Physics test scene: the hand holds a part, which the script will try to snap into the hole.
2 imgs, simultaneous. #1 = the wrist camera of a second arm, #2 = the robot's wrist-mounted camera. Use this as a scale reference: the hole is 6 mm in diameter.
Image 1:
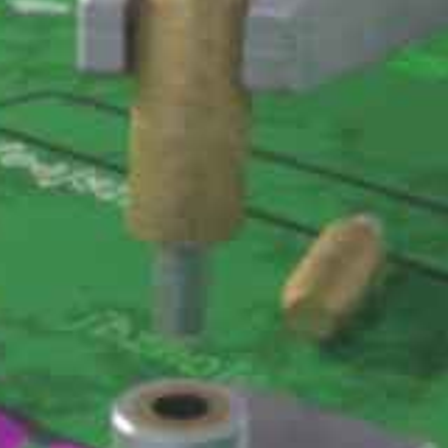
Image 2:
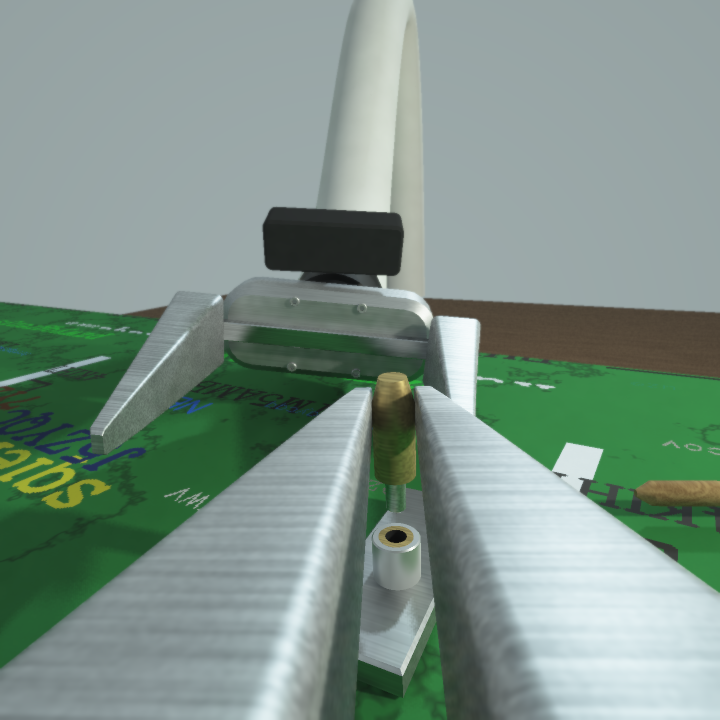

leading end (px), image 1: (180, 335)
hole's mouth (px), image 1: (181, 407)
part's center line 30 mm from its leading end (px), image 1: (196, 33)
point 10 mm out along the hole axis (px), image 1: (184, 315)
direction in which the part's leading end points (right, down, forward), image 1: [-0.10, 0.96, 0.27]
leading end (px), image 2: (396, 508)
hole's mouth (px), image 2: (396, 536)
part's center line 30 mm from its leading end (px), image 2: (393, 408)
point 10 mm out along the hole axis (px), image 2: (395, 504)
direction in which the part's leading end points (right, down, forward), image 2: [0.05, 0.95, 0.32]
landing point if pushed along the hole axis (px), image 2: (396, 534)
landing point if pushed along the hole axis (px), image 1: (177, 409)
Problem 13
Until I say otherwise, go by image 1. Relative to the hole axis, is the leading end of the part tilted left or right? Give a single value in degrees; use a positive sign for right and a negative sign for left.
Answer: -1
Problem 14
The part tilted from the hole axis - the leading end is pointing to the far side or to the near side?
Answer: near side
